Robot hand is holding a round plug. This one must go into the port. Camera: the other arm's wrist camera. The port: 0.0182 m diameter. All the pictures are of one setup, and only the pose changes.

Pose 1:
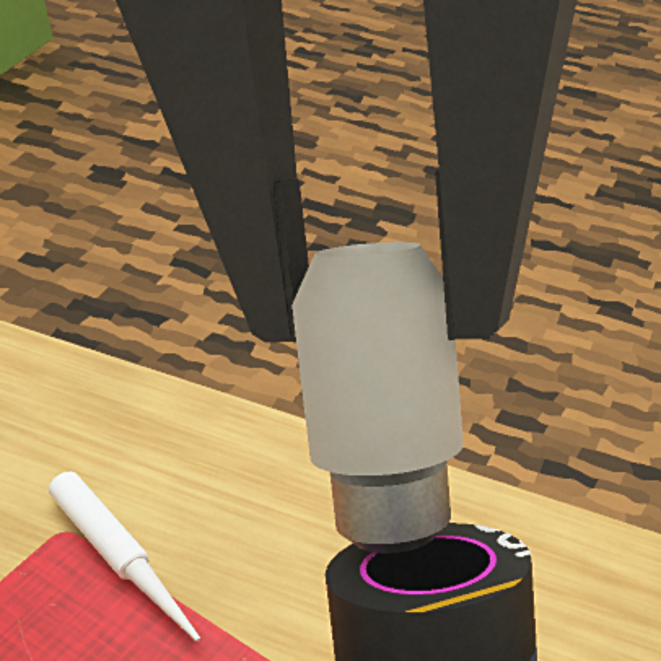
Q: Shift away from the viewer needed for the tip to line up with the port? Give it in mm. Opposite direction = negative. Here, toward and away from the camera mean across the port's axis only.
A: -7.6

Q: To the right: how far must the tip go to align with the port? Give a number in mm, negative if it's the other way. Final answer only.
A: +4.5

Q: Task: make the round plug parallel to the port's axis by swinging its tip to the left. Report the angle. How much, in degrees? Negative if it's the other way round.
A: 0
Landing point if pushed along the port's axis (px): [396, 545]
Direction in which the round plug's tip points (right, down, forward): [0.08, 0.96, 0.25]

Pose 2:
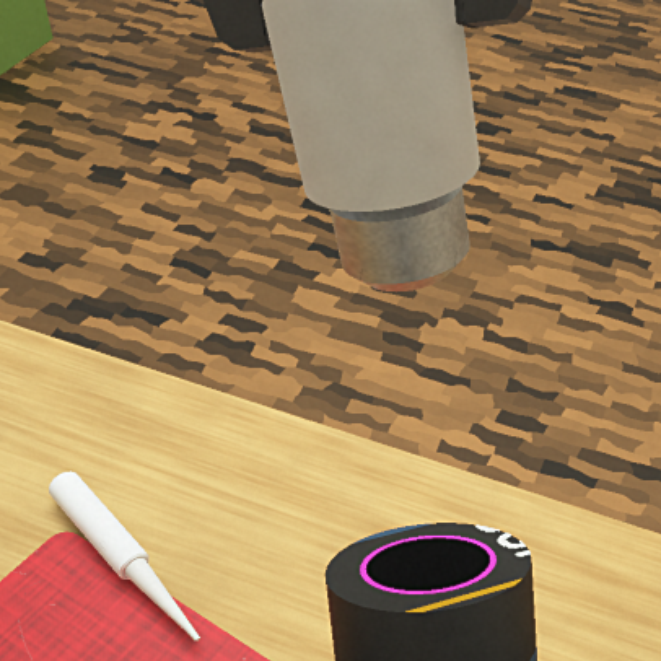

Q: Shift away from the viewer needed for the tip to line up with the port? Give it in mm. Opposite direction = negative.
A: -2.3

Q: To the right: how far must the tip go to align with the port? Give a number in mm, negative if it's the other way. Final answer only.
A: -0.8

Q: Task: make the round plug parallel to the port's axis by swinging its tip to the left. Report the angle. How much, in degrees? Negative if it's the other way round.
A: +5
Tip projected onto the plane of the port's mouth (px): [433, 556]
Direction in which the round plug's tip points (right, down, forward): [0.14, 0.82, 0.56]

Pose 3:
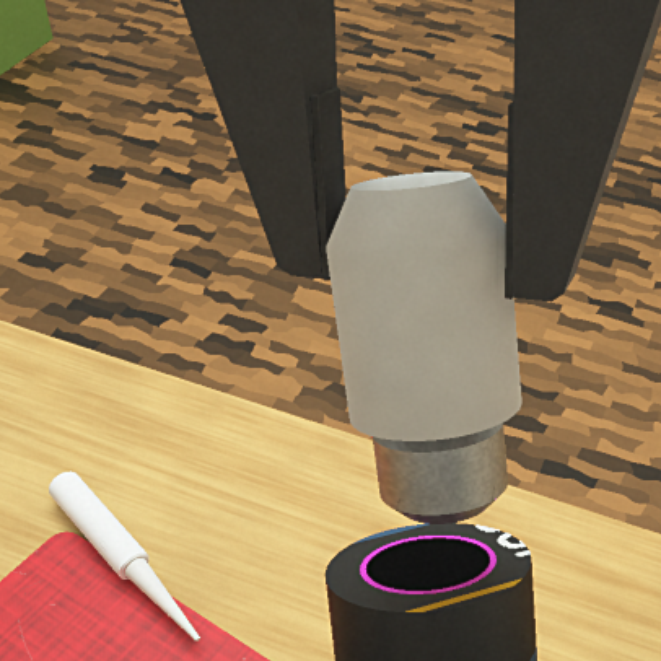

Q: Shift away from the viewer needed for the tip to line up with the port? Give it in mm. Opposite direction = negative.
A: +5.7

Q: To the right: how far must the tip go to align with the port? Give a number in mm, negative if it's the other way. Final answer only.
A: -3.2

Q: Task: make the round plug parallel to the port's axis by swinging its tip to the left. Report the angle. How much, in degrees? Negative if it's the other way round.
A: +1
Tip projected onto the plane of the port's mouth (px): [451, 578]
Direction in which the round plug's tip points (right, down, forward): [0.10, 0.94, 0.32]

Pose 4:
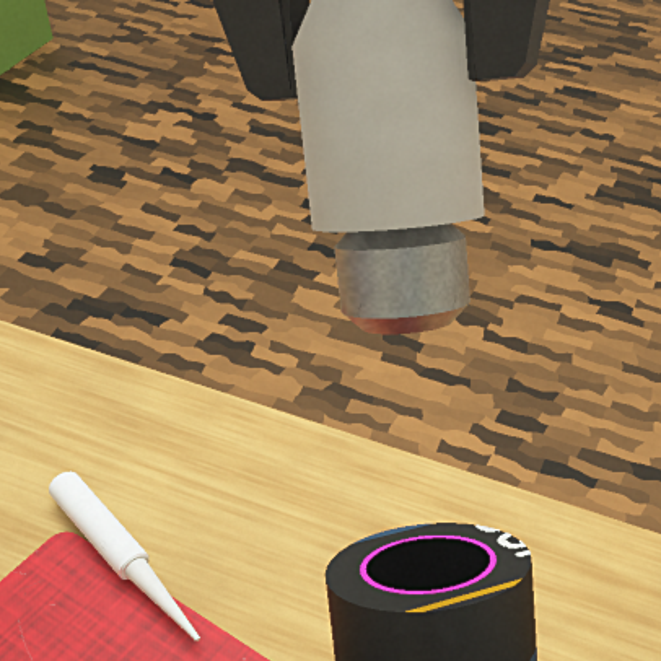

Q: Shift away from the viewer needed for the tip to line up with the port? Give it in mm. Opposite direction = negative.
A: 0.0

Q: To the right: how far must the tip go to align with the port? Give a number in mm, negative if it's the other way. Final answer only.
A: 0.0

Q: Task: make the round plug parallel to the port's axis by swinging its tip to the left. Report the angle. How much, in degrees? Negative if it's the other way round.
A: 0
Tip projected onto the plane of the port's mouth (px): [428, 563]
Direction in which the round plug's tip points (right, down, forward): [0.08, 0.96, 0.25]

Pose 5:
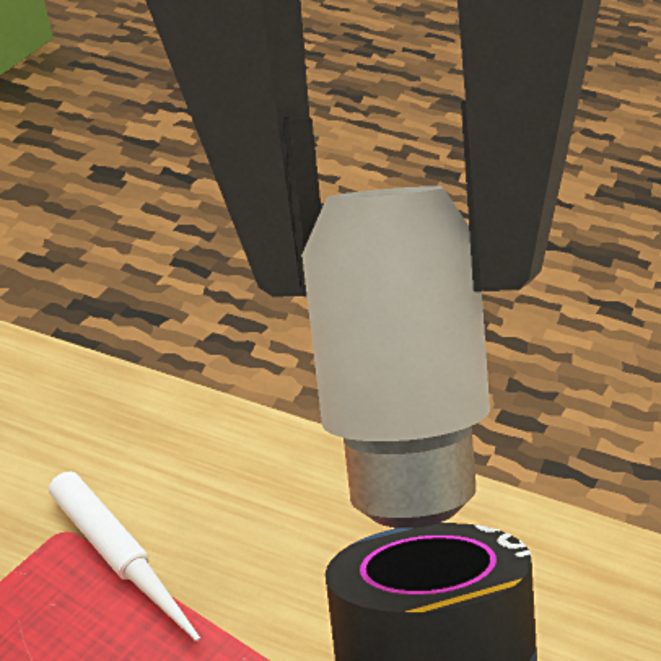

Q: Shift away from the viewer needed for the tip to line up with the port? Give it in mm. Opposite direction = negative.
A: +3.6

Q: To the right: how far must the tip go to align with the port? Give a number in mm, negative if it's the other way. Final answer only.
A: +1.2

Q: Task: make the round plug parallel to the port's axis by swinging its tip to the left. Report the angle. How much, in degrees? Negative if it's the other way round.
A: 0
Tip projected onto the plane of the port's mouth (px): [420, 574]
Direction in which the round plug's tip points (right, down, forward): [0.08, 0.96, 0.26]

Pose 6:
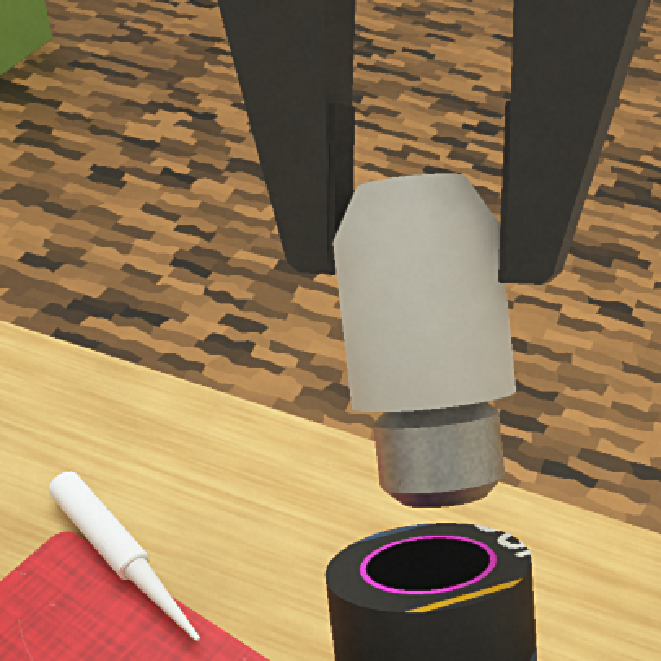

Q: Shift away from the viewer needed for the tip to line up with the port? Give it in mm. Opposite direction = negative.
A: +2.5

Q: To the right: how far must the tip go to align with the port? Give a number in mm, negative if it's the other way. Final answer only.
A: -3.1

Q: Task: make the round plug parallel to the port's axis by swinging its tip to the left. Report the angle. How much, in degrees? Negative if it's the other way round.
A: +1
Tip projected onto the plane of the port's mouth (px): [450, 568]
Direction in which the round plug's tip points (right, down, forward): [0.10, 0.99, 0.10]

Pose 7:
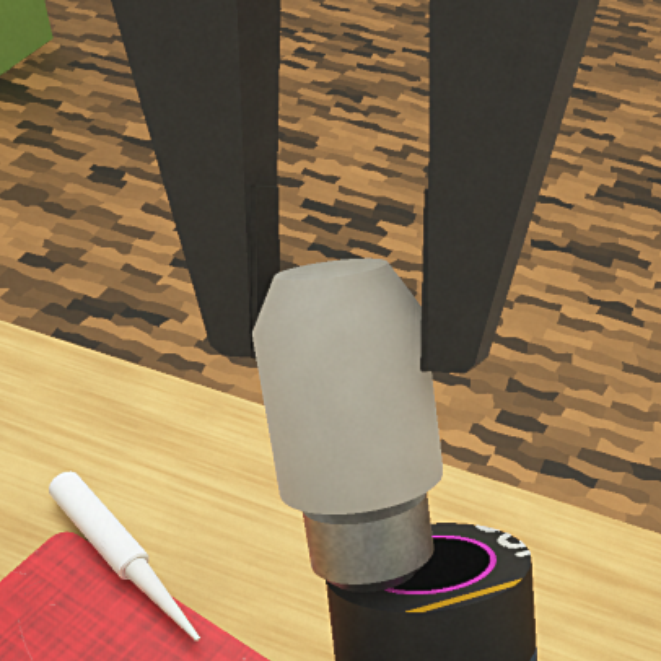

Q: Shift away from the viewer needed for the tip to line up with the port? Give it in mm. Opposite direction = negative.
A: +1.9

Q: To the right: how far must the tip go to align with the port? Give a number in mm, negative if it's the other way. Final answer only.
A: +7.8

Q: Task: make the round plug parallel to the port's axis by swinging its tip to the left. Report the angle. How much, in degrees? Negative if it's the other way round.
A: +2
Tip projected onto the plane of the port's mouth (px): [375, 574]
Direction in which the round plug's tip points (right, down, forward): [0.11, 0.95, 0.28]

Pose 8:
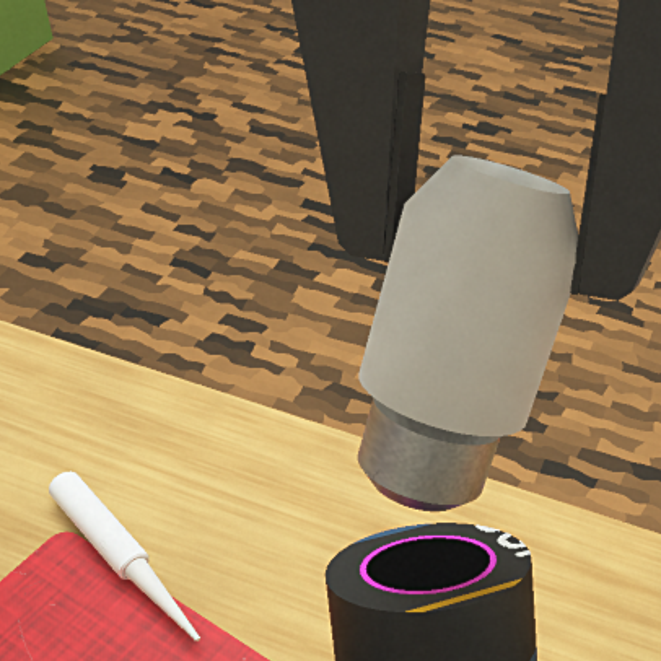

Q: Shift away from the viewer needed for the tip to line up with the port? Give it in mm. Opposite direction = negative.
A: +5.9

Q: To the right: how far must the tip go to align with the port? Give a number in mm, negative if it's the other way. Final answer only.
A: +0.9

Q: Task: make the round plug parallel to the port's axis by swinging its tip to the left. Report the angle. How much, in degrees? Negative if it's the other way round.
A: -20
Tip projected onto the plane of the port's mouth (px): [423, 581]
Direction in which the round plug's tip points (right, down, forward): [-0.27, 0.90, 0.34]
